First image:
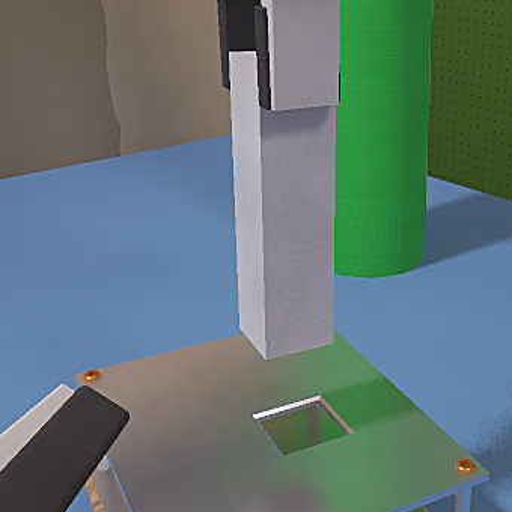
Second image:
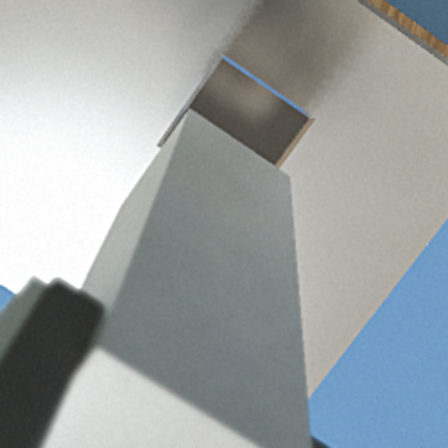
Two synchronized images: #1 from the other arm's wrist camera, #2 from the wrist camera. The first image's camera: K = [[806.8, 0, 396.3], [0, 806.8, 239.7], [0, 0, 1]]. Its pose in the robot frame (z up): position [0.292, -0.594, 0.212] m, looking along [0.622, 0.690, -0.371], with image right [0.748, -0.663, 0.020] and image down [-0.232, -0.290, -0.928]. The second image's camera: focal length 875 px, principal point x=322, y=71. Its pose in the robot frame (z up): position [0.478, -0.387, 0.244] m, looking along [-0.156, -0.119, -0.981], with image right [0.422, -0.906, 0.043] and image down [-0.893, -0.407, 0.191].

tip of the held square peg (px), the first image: x=285, y=335
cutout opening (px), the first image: x=302, y=423
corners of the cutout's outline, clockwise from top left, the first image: x=256, y=416, x=319, y=397, x=350, y=431, x=284, y=453
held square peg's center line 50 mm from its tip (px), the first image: x=283, y=191
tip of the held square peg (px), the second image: x=205, y=190
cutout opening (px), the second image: x=236, y=131
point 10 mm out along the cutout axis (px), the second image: x=233, y=143
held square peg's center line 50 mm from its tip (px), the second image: x=179, y=309
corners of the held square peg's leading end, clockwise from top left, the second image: x=189, y=108, x=290, y=176, x=220, y=270, x=119, y=205
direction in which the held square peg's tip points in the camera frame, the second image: [-0.06, -0.19, 0.98]
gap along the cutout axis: 34.6 mm
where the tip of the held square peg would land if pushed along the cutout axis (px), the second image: x=218, y=141
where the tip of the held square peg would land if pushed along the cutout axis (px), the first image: x=288, y=424
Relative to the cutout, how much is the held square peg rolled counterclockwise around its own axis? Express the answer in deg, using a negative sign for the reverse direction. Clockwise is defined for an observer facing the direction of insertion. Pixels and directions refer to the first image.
0
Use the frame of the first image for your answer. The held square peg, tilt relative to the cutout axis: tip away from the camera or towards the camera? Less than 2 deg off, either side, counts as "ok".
ok
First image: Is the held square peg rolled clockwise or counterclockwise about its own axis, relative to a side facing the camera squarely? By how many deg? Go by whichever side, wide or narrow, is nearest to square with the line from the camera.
counterclockwise, 23 deg
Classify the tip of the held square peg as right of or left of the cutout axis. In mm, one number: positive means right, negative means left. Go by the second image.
-3.3
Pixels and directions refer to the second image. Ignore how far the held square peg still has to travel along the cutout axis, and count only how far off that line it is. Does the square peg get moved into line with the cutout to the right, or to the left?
right
